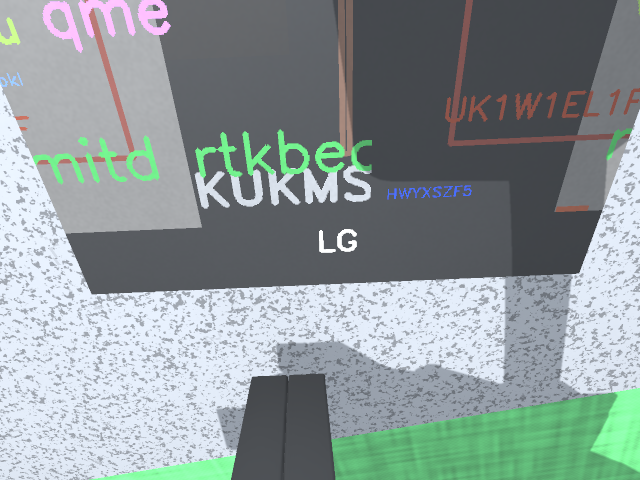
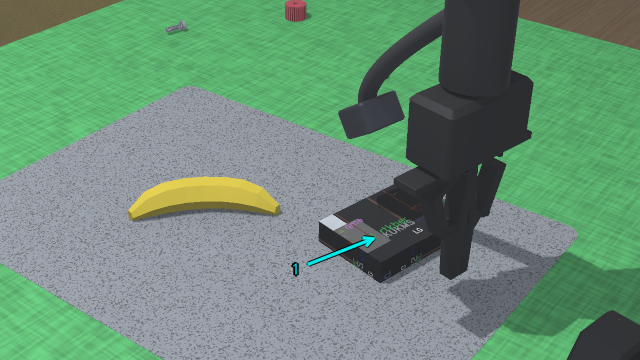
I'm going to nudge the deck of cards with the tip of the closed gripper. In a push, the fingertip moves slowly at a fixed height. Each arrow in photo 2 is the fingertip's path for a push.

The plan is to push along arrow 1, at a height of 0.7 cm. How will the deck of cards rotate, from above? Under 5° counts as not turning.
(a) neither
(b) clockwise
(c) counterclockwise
a
